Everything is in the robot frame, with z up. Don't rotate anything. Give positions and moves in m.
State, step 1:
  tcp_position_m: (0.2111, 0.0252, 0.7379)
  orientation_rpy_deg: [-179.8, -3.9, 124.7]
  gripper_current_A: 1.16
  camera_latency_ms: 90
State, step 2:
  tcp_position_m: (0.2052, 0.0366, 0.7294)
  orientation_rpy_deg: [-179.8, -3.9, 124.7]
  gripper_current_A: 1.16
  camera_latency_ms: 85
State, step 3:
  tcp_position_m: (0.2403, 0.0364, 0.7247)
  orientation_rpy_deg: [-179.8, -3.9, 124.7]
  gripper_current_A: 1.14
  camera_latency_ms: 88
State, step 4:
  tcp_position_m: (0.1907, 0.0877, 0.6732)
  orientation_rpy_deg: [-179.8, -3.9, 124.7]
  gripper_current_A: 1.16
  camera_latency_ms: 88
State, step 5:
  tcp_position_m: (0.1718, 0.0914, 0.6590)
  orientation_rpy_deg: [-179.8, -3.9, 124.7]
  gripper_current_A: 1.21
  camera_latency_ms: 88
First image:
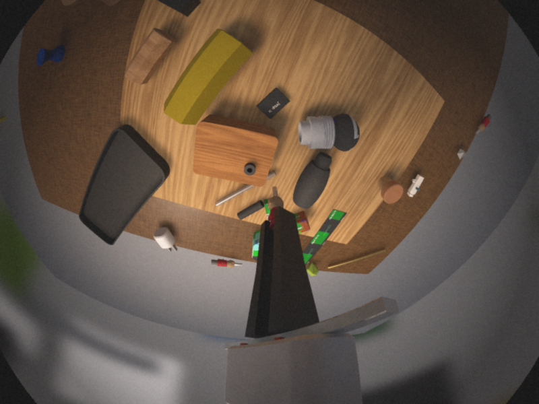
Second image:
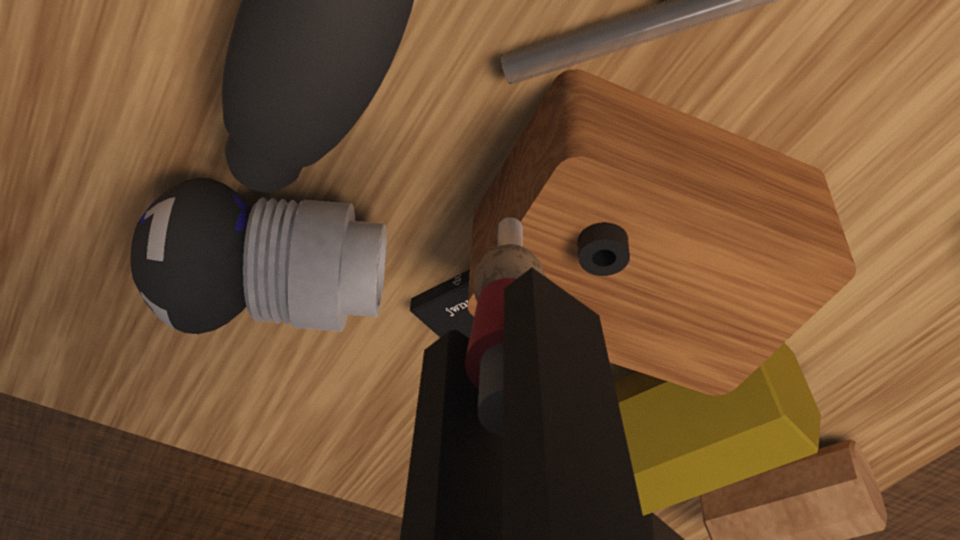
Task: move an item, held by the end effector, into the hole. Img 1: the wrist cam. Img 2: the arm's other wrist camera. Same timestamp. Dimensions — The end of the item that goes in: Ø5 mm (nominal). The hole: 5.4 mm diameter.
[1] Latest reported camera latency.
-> 88 ms

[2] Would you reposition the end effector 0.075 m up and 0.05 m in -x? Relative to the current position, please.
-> (-0.0500, 0.0000, 0.0750)

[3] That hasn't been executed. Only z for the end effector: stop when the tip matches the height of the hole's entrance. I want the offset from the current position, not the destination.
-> (0.0000, 0.0000, -0.0100)
